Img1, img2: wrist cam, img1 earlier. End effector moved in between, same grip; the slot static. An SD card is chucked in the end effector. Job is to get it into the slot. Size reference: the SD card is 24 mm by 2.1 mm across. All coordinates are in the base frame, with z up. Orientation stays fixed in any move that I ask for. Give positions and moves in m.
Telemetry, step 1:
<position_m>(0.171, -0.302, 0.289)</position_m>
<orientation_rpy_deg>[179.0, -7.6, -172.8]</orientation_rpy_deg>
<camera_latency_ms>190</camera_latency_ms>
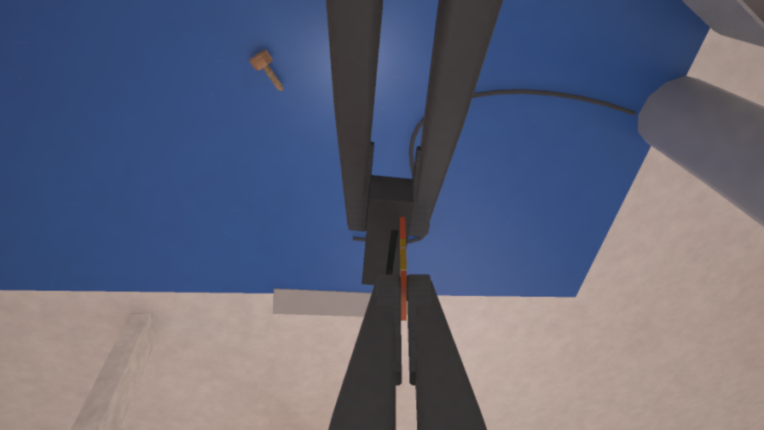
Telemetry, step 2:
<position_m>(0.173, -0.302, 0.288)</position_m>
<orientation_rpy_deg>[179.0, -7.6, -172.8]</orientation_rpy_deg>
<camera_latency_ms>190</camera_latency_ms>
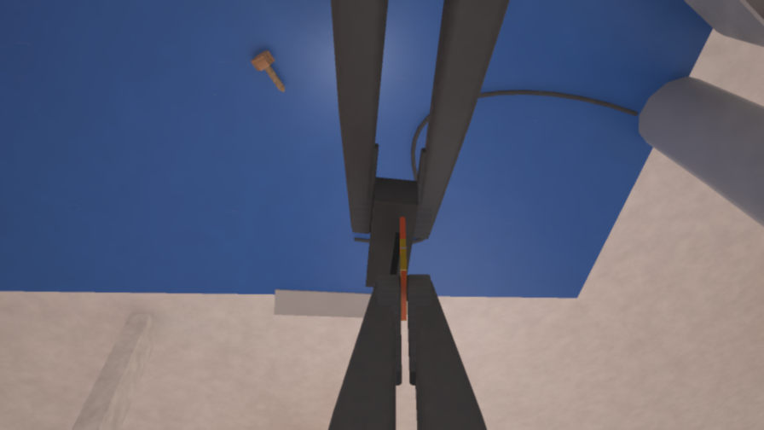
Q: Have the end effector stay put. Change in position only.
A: (0.000, 0.000, 0.000)
